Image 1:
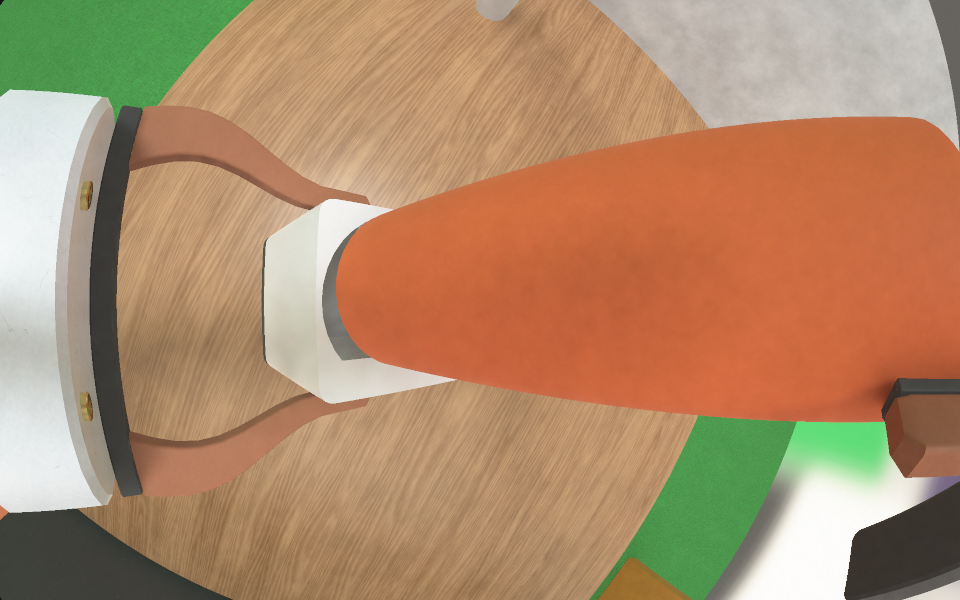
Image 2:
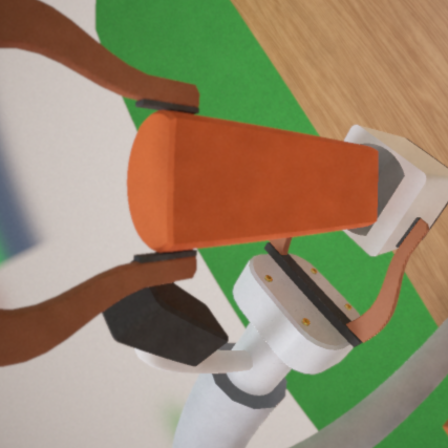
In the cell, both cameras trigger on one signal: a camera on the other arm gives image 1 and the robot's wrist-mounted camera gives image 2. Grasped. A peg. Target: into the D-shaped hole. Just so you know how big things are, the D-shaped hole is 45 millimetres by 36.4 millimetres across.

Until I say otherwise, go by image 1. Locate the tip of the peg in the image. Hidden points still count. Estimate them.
(403, 288)
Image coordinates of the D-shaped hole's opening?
(401, 301)
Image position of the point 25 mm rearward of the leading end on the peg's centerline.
(474, 284)
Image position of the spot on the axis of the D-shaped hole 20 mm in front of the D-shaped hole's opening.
(454, 301)
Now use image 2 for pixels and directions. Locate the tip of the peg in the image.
(358, 185)
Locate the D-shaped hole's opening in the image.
(364, 189)
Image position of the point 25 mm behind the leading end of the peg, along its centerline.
(327, 185)
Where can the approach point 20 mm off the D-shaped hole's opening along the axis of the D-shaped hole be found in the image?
(340, 189)
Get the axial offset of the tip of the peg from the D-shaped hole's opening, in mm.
1.1
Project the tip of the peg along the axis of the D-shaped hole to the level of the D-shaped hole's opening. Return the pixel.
(359, 185)
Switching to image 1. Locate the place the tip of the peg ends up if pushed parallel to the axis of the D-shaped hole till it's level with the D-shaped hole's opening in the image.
(401, 288)
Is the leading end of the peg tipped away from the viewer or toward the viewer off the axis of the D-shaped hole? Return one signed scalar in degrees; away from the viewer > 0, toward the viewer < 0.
-0.2
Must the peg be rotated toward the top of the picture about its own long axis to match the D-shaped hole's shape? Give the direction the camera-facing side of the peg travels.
Yes
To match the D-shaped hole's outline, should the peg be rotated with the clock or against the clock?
with
